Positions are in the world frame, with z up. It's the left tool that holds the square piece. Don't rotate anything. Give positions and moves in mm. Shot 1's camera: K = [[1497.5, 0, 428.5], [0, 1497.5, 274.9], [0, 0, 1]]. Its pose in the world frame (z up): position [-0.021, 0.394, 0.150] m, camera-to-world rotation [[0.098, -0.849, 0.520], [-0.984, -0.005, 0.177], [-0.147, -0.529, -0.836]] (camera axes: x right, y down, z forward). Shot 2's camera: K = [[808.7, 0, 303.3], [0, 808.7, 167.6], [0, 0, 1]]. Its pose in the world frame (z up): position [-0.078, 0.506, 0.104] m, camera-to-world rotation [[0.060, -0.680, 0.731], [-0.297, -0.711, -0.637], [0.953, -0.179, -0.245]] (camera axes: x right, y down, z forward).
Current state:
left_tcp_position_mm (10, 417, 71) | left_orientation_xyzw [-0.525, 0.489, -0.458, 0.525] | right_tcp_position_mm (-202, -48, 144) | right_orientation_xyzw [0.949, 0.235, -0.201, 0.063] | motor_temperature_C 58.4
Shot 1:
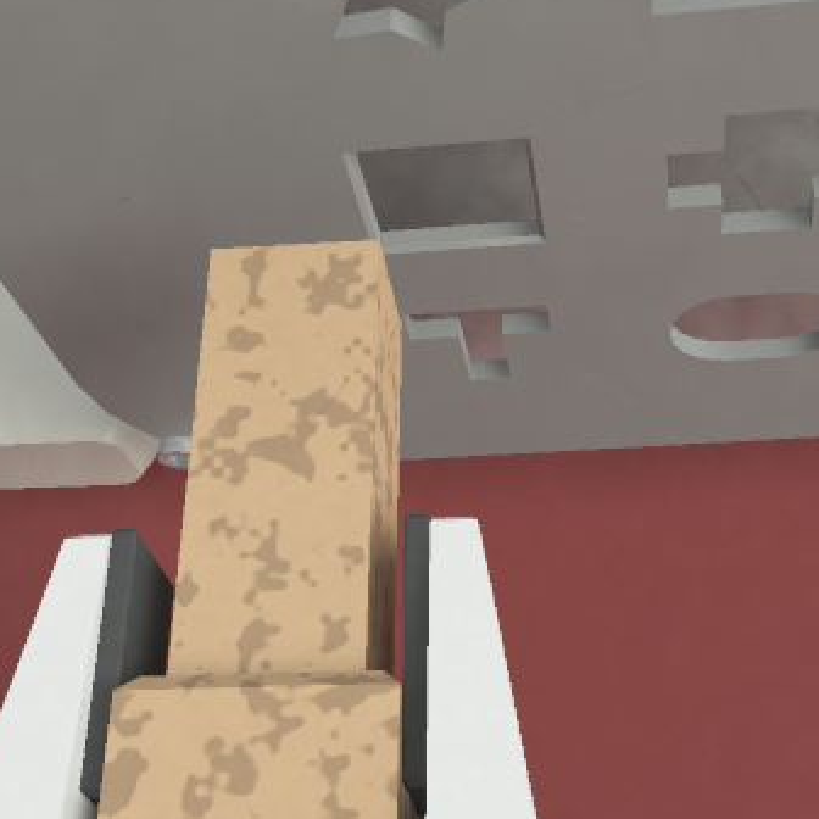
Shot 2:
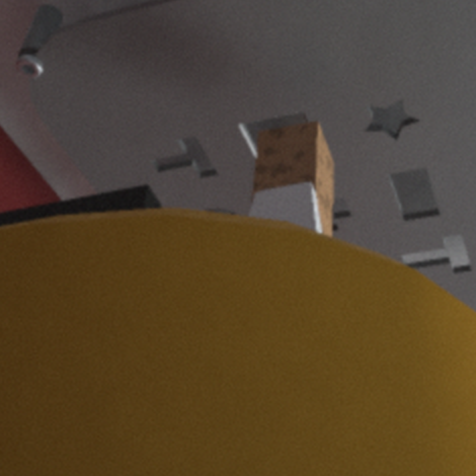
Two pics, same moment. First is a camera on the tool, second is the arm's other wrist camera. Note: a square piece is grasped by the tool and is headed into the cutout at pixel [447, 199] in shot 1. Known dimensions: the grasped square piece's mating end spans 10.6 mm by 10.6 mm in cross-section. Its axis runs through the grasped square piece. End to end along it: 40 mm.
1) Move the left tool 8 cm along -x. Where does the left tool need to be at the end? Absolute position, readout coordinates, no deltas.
(-70, 417, 71)
